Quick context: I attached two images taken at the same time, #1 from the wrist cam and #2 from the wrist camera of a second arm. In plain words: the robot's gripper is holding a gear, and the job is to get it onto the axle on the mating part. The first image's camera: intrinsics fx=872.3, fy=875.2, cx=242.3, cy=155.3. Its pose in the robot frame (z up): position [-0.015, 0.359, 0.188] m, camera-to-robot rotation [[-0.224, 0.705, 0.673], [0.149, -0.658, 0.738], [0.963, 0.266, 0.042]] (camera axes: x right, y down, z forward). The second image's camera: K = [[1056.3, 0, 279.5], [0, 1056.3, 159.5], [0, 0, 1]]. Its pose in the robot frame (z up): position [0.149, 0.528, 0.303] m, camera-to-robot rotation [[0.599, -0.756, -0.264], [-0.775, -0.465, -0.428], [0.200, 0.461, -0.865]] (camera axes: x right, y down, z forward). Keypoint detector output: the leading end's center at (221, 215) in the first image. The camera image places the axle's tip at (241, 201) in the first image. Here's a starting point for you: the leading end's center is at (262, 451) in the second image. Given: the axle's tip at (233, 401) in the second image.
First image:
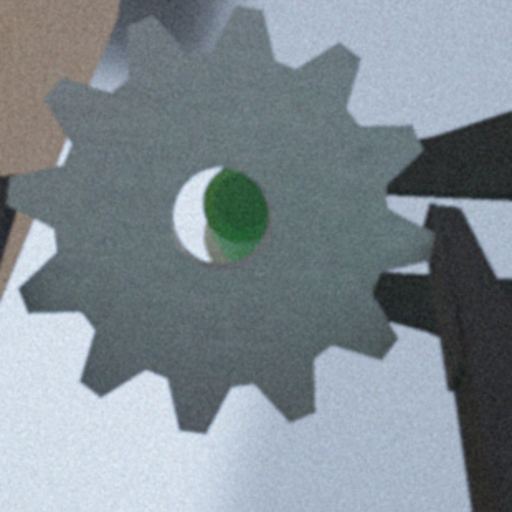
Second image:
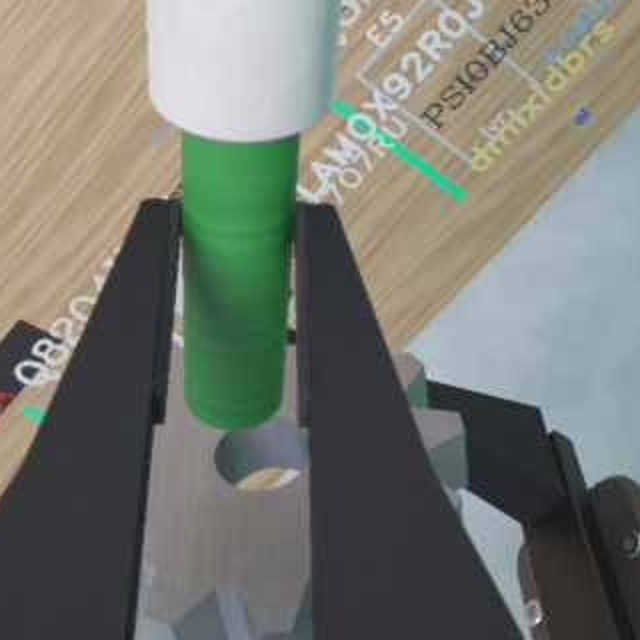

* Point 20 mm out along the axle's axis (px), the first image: (237, 178)
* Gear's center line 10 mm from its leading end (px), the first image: (221, 218)
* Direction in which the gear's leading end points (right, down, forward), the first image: [-0.02, 0.03, 1.00]
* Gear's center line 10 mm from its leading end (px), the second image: (271, 499)
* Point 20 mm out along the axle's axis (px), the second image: (230, 498)
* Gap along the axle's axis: 13 mm
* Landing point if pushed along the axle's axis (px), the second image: (265, 390)
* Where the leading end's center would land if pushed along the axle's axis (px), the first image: (226, 226)

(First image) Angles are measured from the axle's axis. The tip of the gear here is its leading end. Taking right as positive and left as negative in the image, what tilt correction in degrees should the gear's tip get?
2.7°

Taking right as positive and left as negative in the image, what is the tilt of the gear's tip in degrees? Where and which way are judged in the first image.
-2.7°

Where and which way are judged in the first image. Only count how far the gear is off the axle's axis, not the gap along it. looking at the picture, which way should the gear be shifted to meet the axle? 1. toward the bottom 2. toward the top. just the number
2

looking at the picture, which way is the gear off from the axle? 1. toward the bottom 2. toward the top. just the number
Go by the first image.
1

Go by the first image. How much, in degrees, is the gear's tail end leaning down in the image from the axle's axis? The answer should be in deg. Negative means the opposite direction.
10.2

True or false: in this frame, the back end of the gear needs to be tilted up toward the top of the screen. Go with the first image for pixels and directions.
True
